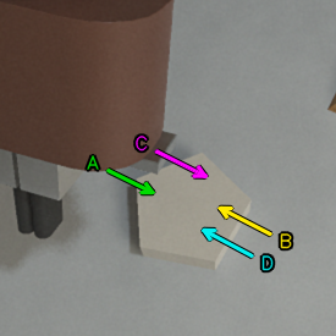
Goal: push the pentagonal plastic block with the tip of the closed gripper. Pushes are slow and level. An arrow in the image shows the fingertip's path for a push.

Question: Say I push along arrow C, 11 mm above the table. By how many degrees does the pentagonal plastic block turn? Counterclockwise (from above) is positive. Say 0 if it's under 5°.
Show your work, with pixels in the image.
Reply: The push goes from (156, 151) to (205, 176).
In the image, it goes mostly right.
The center of mass is at (189, 211).
The push's line passes above the center of mass.
Pushing right, above the center of mass, turns it clockwise.
Answer: -29
